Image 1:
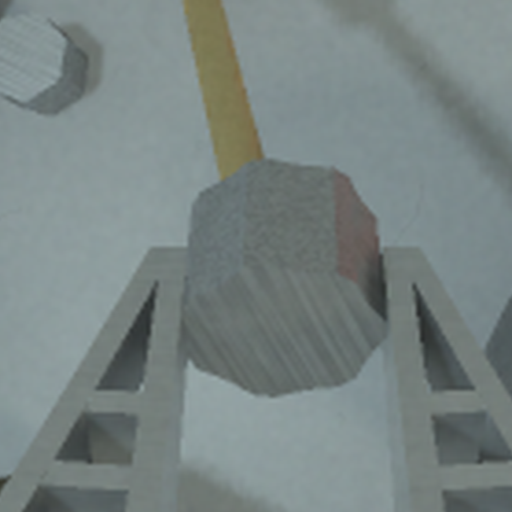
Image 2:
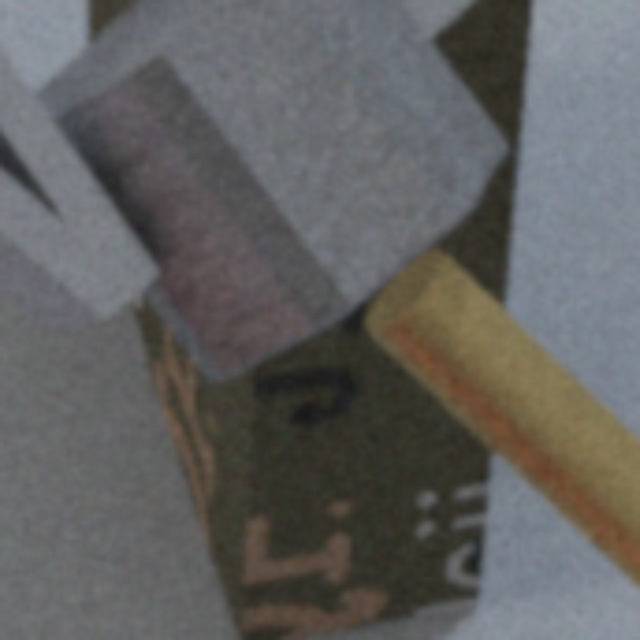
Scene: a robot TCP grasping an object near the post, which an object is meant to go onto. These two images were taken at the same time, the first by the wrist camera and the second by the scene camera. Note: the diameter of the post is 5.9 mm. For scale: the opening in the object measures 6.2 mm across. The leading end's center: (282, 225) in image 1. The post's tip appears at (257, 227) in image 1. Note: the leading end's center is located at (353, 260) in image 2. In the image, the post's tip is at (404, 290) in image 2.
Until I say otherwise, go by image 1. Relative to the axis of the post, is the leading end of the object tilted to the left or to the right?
right
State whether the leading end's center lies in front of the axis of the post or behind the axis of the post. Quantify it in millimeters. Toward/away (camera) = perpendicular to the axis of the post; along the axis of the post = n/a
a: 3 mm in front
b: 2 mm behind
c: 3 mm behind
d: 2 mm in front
a
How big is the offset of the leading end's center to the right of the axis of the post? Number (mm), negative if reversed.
3
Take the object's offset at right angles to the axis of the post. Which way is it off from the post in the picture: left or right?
Right
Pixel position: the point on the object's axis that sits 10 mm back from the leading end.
(282, 290)
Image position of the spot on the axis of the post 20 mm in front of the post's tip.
(290, 354)
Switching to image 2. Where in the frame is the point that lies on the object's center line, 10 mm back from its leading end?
(239, 108)
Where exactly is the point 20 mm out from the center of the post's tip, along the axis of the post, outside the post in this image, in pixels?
(136, 36)
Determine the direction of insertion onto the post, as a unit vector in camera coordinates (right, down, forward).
[0.71, 0.68, 0.15]
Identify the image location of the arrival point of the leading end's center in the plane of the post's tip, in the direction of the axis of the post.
(411, 316)
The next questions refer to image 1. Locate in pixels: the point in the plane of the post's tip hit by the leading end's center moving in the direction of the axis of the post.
(275, 200)
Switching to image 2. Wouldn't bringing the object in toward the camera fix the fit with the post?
No
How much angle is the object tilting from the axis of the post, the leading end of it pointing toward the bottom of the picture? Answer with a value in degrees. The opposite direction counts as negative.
10
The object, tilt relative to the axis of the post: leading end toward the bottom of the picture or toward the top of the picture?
down
